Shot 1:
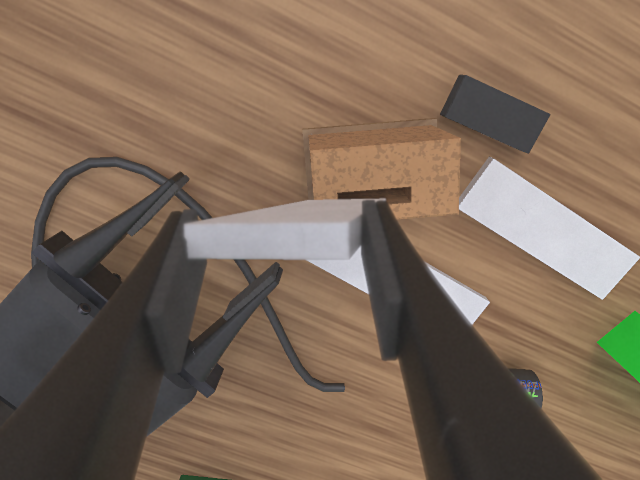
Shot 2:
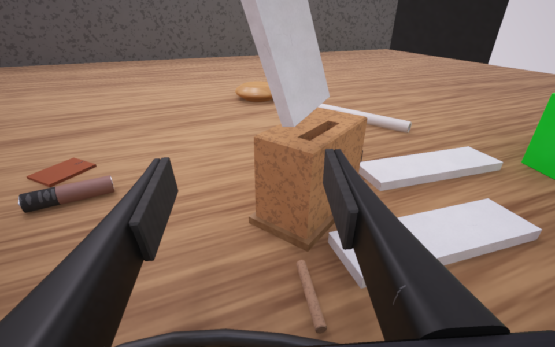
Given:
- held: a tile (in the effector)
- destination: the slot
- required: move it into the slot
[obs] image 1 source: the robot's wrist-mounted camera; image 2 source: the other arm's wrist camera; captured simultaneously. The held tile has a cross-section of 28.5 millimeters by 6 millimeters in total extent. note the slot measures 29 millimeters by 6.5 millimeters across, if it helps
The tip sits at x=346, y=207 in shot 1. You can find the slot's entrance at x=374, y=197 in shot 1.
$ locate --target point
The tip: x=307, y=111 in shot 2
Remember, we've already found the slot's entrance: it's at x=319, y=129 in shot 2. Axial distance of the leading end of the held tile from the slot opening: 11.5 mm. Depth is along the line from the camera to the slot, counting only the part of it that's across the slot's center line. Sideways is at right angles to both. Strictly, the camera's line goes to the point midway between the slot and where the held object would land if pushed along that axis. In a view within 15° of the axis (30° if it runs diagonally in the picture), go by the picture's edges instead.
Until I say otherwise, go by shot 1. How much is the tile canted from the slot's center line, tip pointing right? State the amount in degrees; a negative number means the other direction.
7
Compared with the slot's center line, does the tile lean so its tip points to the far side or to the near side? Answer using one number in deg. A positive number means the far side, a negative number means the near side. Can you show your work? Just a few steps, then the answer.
Tip at x=346, y=207
50 mm back along its center line: x=320, y=218
If it were straight, that would be at x=363, y=259
The difference has a component of 51.4 px to the near side
At about 3.52 px/mm, that's 51.4 / 3.52 = 14.6 mm
Its back end leans asin(14.6 / 50) = 17° that way, so its tip points to the far side
Answer: 17
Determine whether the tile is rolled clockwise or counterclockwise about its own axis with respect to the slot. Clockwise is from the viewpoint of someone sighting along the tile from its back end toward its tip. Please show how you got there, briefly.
Across its tip, its midline runs from x=346, y=199 to x=346, y=215
Matched to the slot, that would run from x=346, y=199 to x=347, y=215
So it's rolled about 2° clockwise
Answer: clockwise
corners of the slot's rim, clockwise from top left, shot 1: x=337, y=192, x=411, y=186, x=411, y=202, x=338, y=208
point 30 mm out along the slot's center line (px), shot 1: x=387, y=221
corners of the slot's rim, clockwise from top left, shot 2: x=297, y=137, x=328, y=120, x=340, y=123, x=310, y=140
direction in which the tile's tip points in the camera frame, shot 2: [0.31, 0.82, 0.48]
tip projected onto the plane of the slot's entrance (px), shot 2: x=305, y=137
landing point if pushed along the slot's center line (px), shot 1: x=344, y=199
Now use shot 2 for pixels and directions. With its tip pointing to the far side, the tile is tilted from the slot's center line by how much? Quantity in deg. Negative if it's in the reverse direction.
5
